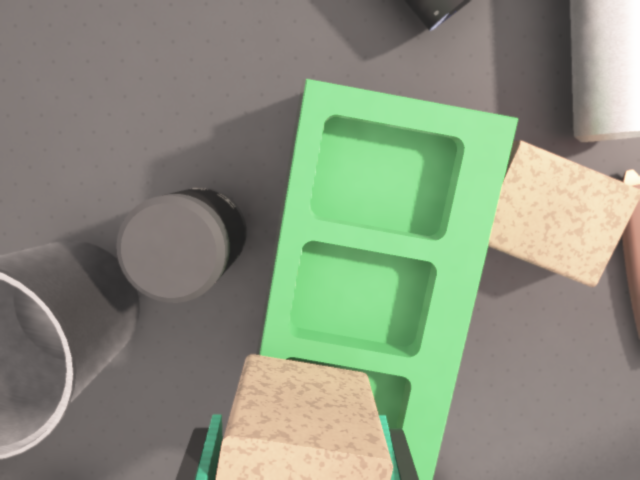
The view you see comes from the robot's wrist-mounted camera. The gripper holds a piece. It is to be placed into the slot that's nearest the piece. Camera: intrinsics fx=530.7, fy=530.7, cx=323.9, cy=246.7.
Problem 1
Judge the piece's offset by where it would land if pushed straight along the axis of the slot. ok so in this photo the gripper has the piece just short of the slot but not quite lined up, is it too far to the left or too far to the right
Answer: too far to the left

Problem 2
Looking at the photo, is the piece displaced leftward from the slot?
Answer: Yes

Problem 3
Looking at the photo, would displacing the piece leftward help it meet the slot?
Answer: No

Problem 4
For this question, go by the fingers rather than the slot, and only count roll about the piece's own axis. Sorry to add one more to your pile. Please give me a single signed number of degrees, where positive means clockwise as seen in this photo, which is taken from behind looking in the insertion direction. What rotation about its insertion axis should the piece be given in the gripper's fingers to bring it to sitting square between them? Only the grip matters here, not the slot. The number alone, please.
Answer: -9

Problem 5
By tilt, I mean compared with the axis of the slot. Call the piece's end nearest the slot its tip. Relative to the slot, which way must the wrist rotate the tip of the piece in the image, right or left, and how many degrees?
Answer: Right, 3 degrees

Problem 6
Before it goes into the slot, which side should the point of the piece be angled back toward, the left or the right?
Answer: It should be angled back toward the right.

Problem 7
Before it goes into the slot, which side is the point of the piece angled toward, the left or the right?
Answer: It's angled toward the left.

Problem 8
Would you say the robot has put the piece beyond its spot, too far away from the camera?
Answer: No
